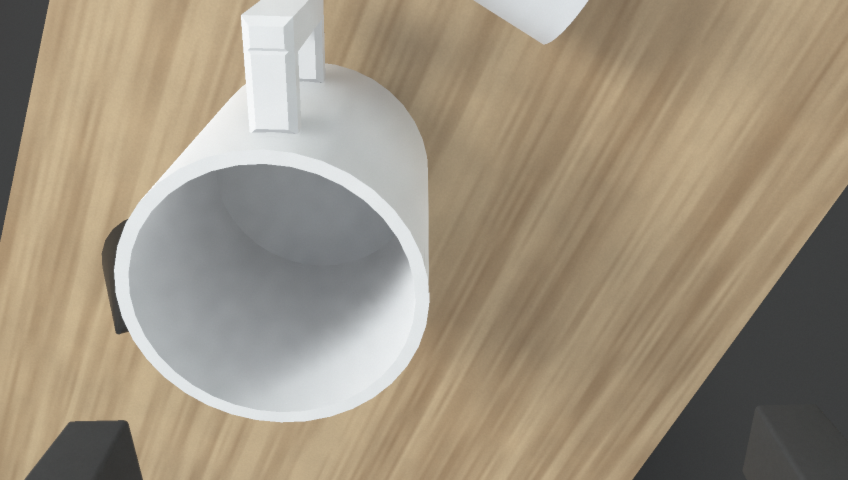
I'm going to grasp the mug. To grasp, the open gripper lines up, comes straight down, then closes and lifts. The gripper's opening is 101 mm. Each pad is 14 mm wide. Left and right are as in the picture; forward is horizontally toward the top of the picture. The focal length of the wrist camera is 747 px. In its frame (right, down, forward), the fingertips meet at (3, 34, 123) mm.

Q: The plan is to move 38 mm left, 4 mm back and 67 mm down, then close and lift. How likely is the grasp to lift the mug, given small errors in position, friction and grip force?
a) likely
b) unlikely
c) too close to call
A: c
